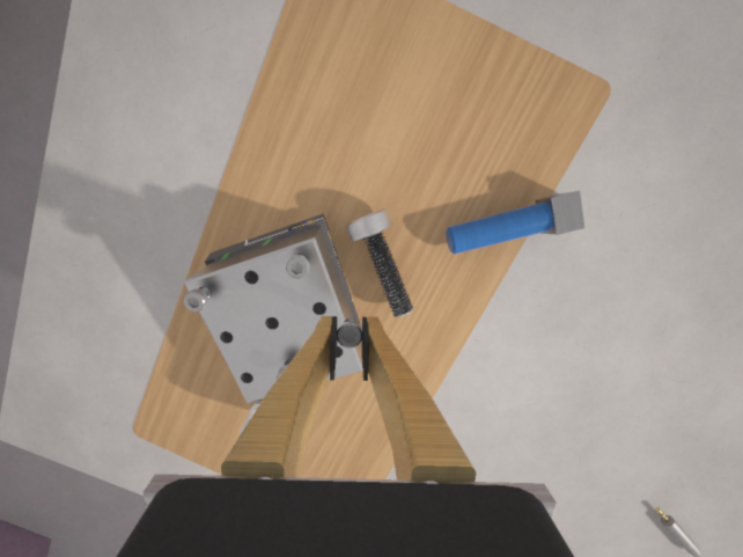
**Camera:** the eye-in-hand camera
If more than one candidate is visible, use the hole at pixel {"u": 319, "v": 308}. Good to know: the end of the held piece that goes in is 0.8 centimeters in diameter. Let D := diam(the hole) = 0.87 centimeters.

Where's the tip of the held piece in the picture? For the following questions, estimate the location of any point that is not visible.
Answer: (349, 324)
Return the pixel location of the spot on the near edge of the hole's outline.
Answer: (320, 302)
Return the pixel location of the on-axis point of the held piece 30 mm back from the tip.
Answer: (349, 332)
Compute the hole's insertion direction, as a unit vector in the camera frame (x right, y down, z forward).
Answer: [0.03, -0.35, 0.93]
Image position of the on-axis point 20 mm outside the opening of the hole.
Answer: (316, 322)
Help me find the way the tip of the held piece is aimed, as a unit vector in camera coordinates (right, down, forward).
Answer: [0.03, -0.06, 1.00]
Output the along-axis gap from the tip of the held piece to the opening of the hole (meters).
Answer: 0.0125 m
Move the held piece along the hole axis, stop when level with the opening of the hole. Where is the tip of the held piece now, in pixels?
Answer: (350, 316)
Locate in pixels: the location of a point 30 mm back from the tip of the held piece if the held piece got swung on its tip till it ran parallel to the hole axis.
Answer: (349, 349)
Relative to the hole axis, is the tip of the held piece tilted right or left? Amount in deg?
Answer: Right, 2°
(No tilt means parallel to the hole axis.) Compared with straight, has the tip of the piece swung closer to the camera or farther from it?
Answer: farther
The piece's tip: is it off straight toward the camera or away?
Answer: Away, by 17°.
